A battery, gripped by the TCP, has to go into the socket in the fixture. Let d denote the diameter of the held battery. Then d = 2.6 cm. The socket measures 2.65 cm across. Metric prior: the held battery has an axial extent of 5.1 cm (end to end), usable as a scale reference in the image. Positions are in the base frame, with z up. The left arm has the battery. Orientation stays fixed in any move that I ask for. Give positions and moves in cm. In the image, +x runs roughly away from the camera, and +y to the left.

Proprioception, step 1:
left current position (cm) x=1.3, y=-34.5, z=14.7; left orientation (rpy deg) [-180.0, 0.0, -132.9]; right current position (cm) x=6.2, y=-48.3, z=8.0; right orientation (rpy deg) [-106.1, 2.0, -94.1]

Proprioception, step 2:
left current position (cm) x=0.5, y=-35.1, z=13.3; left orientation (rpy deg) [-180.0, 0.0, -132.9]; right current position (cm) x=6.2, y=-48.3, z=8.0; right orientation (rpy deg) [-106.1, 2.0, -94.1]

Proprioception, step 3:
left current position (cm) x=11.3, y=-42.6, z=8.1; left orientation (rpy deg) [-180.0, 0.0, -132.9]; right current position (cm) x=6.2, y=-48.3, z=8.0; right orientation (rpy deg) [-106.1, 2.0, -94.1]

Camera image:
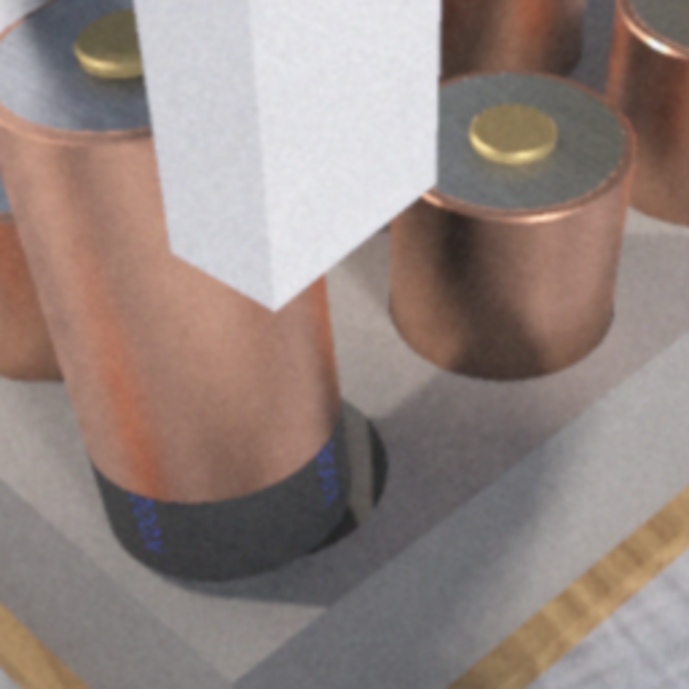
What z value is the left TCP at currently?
8.1 cm
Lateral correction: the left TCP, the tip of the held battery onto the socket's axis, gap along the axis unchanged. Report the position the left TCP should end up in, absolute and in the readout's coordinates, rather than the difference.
x=11.7, y=-43.0, z=8.1
